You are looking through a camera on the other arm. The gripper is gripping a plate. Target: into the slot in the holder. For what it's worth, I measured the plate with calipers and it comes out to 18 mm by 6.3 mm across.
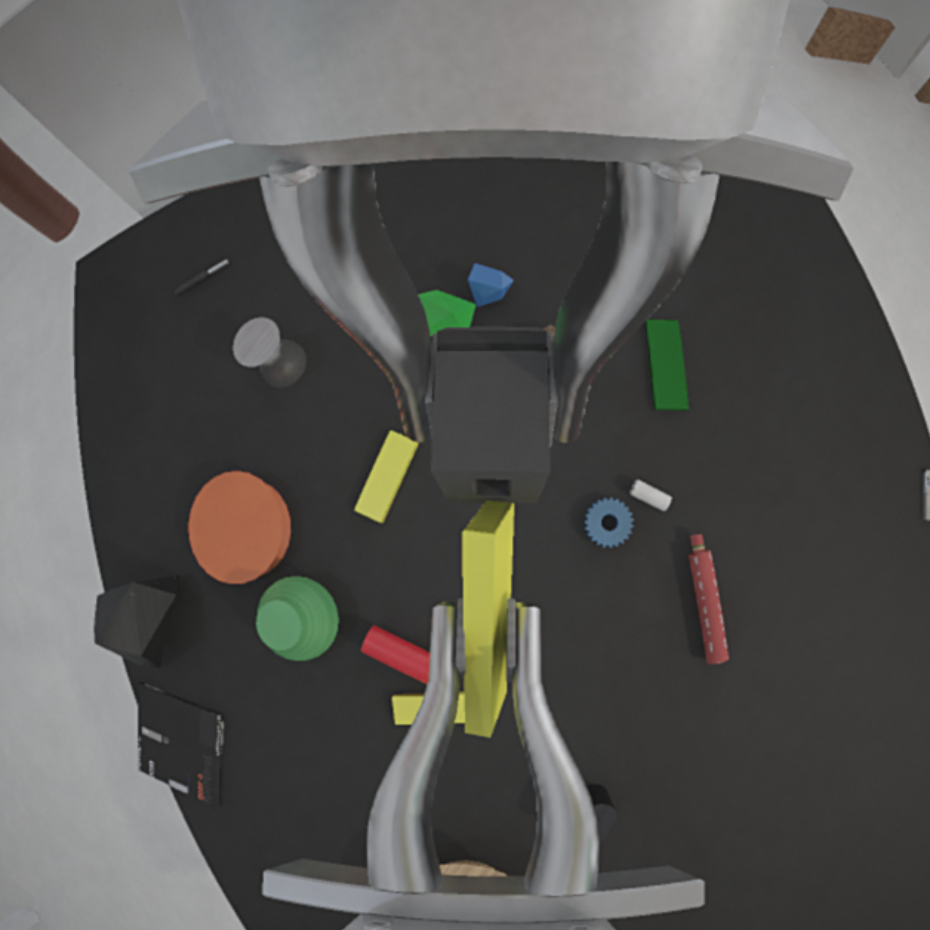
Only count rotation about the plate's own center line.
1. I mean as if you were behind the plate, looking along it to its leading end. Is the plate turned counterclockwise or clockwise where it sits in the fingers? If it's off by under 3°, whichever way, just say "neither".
Counterclockwise
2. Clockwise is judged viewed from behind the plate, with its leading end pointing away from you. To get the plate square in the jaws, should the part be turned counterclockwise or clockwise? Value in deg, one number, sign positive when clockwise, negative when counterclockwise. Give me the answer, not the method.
13
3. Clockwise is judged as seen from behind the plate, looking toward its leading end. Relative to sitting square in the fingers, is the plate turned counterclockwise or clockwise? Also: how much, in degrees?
Counterclockwise, 13°
